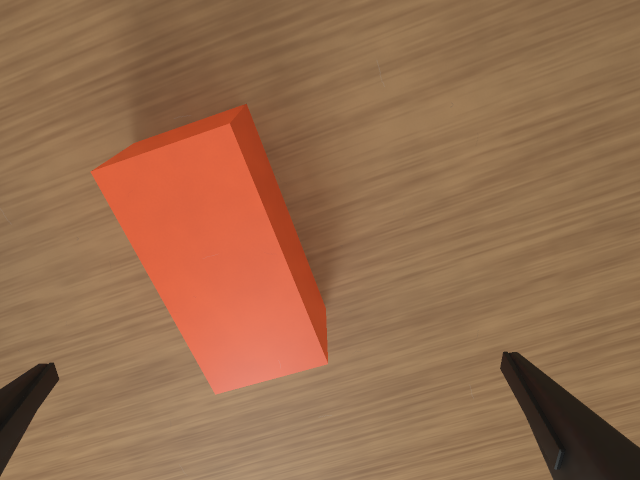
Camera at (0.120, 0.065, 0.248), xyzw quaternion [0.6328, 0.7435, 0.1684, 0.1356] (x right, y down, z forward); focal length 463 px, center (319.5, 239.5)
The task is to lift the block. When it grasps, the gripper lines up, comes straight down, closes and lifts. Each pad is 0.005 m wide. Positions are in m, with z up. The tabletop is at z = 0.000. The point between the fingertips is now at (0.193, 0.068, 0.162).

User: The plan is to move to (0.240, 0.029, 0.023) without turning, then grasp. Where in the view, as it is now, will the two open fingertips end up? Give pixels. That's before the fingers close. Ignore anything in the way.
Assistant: (118, 255) and (311, 250)

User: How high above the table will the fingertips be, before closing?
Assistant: 0.023 m

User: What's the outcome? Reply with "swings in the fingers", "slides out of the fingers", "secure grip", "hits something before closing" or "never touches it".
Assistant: secure grip
